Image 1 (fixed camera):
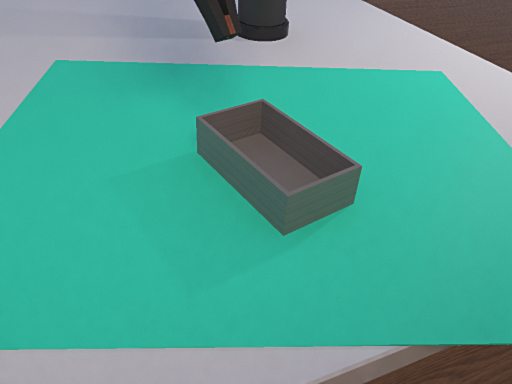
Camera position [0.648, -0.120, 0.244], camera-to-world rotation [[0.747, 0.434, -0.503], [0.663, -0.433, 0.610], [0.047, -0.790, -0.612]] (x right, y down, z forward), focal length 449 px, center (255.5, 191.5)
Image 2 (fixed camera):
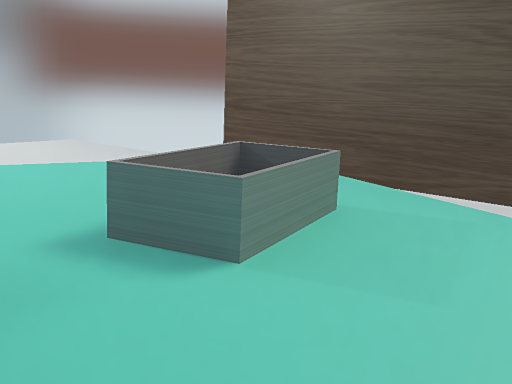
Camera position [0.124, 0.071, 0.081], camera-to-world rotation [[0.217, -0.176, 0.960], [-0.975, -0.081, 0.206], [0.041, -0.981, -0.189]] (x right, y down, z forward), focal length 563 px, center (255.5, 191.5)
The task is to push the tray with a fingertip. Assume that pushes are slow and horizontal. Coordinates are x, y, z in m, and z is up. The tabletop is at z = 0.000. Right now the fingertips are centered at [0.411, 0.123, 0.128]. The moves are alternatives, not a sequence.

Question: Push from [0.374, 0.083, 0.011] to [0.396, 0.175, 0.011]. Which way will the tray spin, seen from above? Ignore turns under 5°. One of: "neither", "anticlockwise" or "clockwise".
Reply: clockwise

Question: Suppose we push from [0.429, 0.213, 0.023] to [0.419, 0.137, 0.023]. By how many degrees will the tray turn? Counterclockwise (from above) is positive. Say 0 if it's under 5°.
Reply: 41

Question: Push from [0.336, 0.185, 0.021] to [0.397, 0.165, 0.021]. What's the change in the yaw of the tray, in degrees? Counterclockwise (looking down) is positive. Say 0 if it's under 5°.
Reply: 0

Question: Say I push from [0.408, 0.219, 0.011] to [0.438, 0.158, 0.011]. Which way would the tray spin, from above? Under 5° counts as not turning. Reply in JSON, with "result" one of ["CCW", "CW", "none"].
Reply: {"result": "CCW"}

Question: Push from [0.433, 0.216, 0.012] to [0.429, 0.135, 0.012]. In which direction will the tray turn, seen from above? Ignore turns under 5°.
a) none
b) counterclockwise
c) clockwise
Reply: b

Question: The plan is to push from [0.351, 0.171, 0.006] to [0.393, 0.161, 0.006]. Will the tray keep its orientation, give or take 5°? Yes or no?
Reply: Yes

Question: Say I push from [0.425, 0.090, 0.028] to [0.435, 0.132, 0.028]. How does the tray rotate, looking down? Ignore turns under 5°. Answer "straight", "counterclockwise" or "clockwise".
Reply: straight

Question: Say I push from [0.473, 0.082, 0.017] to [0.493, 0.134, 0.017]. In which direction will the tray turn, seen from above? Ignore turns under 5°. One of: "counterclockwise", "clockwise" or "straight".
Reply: counterclockwise

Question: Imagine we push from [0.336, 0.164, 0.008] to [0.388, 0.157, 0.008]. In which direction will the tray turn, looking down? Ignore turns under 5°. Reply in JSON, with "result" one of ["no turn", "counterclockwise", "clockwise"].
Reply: {"result": "no turn"}
